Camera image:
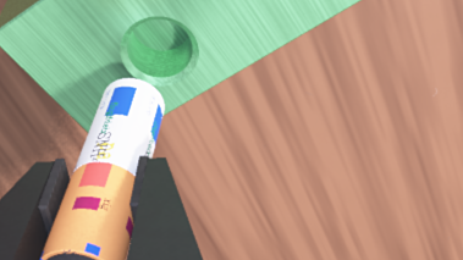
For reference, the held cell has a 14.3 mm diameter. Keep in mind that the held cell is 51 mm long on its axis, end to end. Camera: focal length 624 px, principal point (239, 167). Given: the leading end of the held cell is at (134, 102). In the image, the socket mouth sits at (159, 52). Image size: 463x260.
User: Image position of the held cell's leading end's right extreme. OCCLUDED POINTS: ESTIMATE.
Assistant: (164, 108)
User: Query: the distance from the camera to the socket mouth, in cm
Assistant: 15.3 cm
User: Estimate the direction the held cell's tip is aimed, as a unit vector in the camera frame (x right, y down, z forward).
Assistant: [0.07, -0.69, 0.72]
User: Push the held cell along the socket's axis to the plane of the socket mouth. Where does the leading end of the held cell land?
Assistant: (136, 79)
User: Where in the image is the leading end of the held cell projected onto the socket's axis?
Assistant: (158, 75)
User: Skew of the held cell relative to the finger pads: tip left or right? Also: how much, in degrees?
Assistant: Right, 5°
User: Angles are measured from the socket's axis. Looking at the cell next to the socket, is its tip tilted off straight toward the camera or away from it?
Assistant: Its tip is tilted off toward the camera.
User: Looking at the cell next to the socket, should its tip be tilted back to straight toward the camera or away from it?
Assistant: Its tip should be tilted back away from the camera.
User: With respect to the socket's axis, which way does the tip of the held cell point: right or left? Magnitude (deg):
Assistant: Right, 7°
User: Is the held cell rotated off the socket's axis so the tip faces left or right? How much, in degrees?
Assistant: Right, 7°
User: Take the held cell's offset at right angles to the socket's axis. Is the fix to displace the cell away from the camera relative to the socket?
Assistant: No
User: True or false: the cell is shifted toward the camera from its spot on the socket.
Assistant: False
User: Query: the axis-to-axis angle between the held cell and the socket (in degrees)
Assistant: 9°
